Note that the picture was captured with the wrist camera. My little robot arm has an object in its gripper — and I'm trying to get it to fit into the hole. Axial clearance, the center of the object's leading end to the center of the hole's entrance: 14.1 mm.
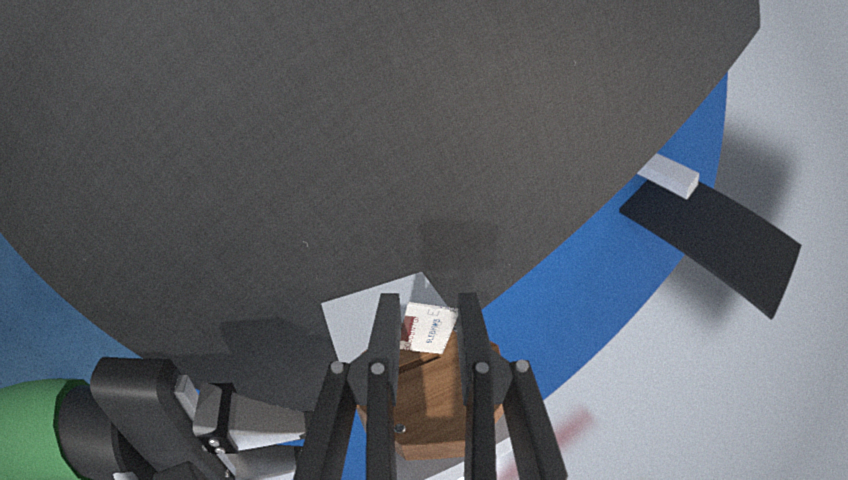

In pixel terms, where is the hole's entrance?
(418, 362)
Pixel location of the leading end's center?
(419, 349)
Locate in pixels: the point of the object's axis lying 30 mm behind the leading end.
(432, 309)
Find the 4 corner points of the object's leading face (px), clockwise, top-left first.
(397, 345), (441, 350), (442, 353), (396, 348)
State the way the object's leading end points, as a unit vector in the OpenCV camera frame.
[-0.21, 0.84, 0.51]
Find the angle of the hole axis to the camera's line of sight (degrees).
34°
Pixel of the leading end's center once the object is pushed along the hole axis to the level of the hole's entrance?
(420, 364)
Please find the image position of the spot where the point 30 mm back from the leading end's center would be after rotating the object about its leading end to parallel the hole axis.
(416, 311)
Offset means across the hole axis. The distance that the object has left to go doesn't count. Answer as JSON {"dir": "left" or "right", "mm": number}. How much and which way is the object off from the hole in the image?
{"dir": "right", "mm": 1}
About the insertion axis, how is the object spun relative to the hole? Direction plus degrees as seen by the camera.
CW 24°
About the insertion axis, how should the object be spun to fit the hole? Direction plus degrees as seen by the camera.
CCW 24°
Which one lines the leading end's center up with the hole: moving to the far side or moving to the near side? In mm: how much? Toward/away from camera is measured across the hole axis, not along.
far side, 2 mm
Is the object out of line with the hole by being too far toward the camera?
Yes
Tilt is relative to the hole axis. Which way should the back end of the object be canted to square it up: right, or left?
It should be canted left.
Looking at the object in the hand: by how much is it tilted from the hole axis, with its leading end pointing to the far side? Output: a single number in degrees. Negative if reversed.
-2
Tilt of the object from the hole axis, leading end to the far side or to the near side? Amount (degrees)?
near side, 2°
